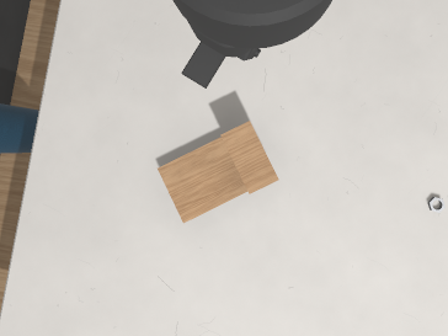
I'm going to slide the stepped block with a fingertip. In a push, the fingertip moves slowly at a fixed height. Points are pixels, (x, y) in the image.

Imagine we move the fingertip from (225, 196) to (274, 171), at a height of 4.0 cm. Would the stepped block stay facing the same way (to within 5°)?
No
